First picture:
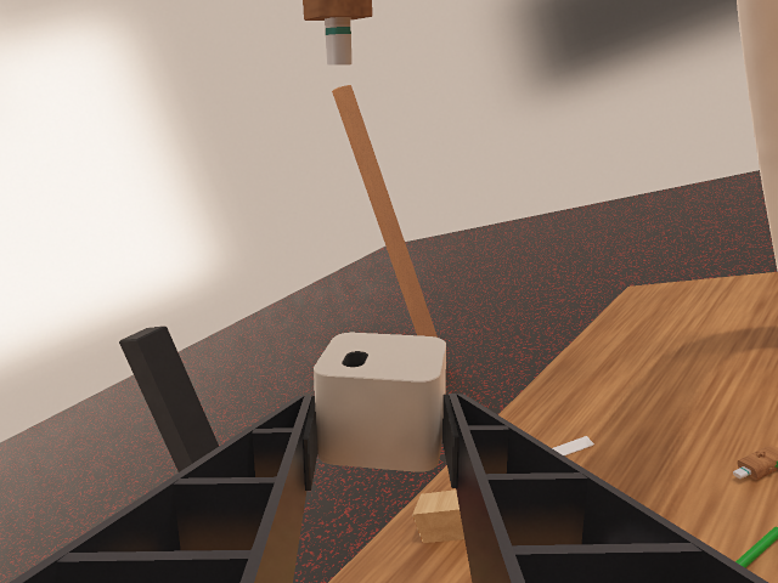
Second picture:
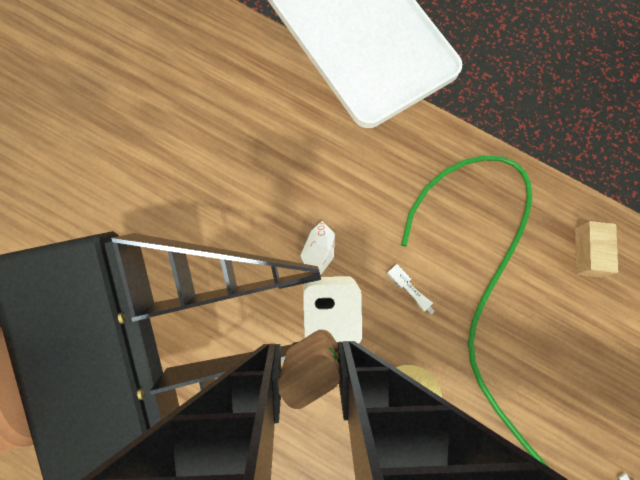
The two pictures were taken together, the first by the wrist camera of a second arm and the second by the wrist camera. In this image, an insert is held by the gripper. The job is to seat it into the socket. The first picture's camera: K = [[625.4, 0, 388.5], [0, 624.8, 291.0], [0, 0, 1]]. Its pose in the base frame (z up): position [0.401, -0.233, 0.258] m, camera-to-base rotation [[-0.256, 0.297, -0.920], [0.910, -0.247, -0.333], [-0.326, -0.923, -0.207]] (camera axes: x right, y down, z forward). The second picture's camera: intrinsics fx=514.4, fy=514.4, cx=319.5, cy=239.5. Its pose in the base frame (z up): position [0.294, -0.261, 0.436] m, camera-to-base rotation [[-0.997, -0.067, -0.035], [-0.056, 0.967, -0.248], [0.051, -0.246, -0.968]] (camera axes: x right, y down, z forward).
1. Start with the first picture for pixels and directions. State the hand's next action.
Tilt the insert's back end 3° away from the camera, pivoting on its tip. Turn it 31° clockwise, as seen from its back end. Move the insert 1.4 mm right and 5.7 mm away from the camera. Then guide it straight in.
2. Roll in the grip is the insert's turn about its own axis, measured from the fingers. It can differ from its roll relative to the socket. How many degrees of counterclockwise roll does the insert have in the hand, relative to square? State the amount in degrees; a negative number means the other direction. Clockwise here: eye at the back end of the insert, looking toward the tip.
31
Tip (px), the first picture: (339, 64)
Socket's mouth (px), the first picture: (355, 358)
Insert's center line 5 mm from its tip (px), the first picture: (338, 34)
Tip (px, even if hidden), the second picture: (313, 344)
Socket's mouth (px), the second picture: (324, 303)
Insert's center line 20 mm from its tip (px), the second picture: (310, 366)
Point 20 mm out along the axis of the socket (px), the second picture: (326, 314)
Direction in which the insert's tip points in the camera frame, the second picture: [0.02, -0.08, 1.00]
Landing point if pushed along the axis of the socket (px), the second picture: (310, 303)
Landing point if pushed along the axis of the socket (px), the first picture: (349, 370)
